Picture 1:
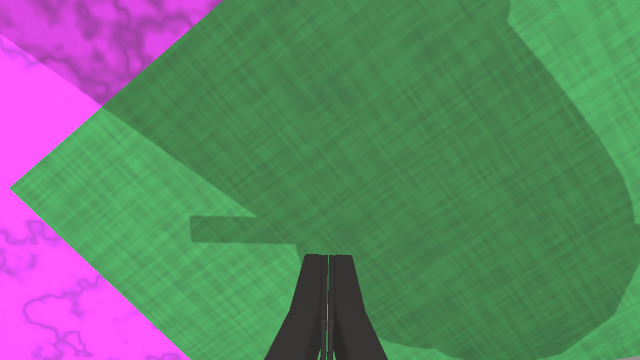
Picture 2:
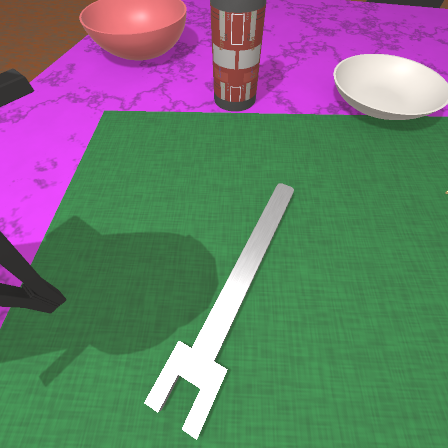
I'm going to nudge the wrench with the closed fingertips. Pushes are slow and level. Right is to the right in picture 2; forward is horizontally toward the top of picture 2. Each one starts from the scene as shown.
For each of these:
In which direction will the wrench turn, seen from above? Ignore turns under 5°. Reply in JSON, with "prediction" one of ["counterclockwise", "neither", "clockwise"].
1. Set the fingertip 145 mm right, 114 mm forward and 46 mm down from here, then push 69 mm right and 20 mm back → {"prediction": "clockwise"}
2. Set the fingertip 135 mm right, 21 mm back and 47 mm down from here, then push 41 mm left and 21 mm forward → {"prediction": "clockwise"}
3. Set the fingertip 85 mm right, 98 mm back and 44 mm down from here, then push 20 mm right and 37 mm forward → {"prediction": "neither"}
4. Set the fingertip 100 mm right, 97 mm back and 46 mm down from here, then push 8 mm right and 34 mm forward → {"prediction": "neither"}
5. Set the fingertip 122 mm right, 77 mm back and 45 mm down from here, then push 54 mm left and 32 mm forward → {"prediction": "clockwise"}
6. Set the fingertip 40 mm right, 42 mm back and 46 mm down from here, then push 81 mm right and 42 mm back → {"prediction": "counterclockwise"}
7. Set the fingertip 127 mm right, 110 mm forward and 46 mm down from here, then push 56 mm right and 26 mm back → {"prediction": "clockwise"}
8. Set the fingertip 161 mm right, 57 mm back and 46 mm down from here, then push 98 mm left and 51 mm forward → {"prediction": "clockwise"}
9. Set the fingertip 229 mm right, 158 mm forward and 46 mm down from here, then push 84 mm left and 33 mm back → {"prediction": "counterclockwise"}
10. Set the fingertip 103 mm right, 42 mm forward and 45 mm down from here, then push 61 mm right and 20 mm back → {"prediction": "clockwise"}
